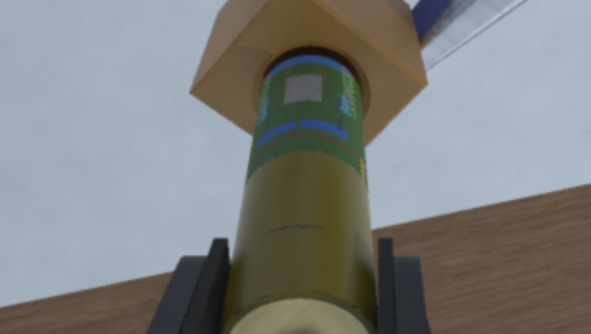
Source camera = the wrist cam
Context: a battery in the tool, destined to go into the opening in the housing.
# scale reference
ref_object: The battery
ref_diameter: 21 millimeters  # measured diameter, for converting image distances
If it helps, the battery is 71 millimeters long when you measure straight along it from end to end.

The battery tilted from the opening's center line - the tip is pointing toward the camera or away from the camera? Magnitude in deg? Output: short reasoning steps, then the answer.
If it were straight, the battery would be seen about 28° from end-on
It's seen about 28° from end-on
Its back end leans 28 - 28 = 0°
Final answer: 0°
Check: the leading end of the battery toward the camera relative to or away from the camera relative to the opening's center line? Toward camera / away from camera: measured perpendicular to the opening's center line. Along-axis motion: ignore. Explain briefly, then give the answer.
Tip at (310, 100), opening at (311, 96)
Gap along the axis ≈ 5.8 mm
Pushed straight in, it lands at (311, 87)
Its miss has a component of 8.6 px toward the camera
Scale that way ≈ 4.12 px/mm
Offset = 8.6 / 4.12 = 2.1 mm
Final answer: toward
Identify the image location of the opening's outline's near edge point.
(314, 48)
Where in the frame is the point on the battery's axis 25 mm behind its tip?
(307, 165)
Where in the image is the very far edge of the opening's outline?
(308, 140)
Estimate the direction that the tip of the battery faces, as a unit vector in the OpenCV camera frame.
[-0.06, -0.47, 0.88]
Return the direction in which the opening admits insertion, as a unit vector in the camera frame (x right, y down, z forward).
[-0.05, -0.47, 0.88]
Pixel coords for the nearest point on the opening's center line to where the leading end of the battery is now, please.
(310, 109)
